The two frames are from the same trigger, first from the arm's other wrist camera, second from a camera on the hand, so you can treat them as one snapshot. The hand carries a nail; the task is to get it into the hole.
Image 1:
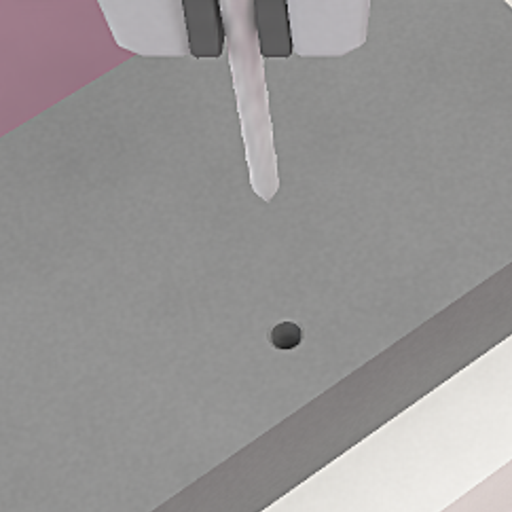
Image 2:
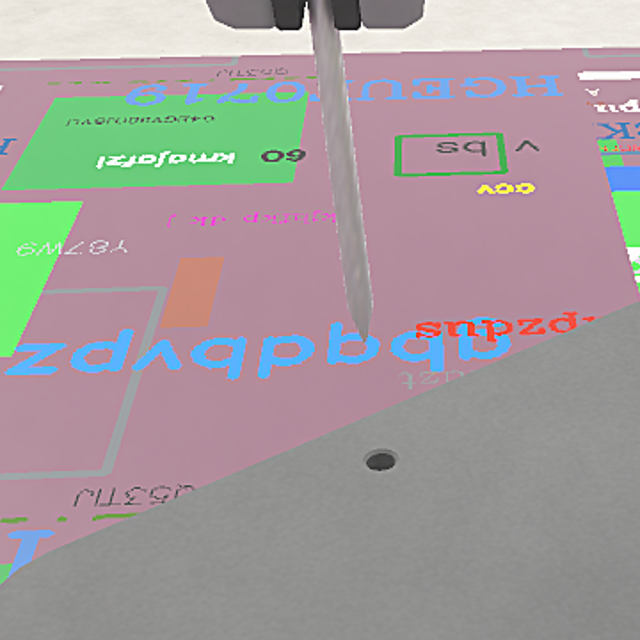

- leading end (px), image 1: (267, 200)
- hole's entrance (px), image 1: (285, 333)
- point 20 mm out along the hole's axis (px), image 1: (262, 234)
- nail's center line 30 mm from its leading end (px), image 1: (244, 47)
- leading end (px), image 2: (364, 341)
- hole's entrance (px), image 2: (380, 459)
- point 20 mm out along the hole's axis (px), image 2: (369, 306)
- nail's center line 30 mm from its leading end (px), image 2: (326, 40)
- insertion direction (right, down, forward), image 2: [0.00, 0.82, 0.57]
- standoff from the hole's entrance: 19 mm
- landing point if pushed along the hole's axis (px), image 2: (376, 485)
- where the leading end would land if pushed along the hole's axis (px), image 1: (289, 294)
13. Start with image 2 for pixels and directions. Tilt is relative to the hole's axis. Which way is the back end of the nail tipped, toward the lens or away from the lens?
Away from the lens
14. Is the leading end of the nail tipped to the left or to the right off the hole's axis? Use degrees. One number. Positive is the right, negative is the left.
3
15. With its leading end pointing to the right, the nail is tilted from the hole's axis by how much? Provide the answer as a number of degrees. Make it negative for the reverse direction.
3
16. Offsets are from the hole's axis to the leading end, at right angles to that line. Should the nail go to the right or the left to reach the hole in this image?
The right
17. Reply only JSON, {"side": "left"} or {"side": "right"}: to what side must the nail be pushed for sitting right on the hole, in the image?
{"side": "right"}
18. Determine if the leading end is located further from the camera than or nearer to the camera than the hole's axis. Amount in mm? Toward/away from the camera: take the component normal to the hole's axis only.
nearer, 5 mm
